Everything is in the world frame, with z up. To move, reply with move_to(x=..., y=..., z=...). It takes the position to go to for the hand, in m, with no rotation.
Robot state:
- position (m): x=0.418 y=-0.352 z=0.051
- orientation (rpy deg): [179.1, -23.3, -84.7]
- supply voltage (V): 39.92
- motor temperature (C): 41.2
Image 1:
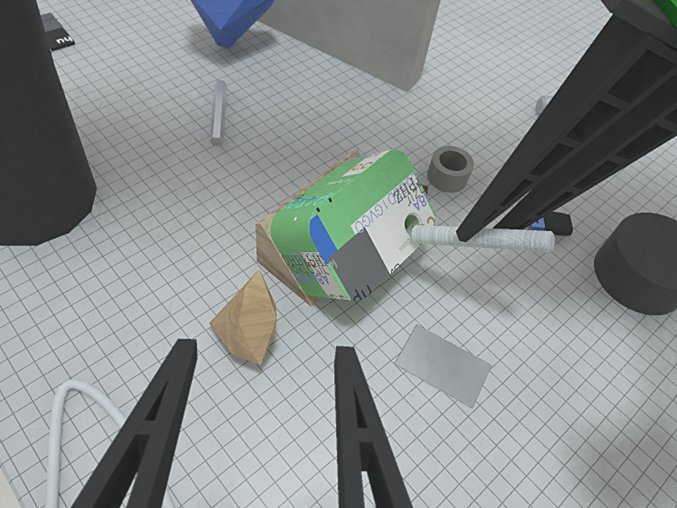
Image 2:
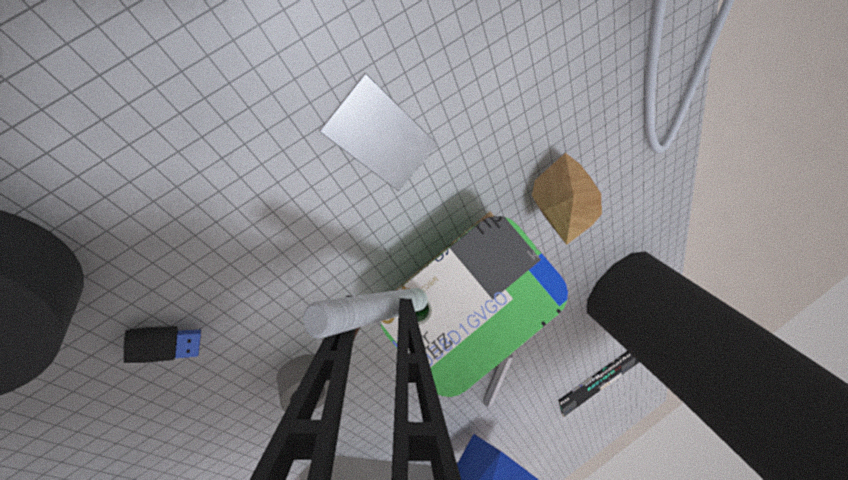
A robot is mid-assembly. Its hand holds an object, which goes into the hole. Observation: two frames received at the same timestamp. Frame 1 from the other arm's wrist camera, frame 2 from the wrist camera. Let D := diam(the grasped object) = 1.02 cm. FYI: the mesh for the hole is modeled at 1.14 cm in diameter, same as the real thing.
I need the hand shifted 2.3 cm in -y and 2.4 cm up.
move_to(x=0.418, y=-0.375, z=0.075)
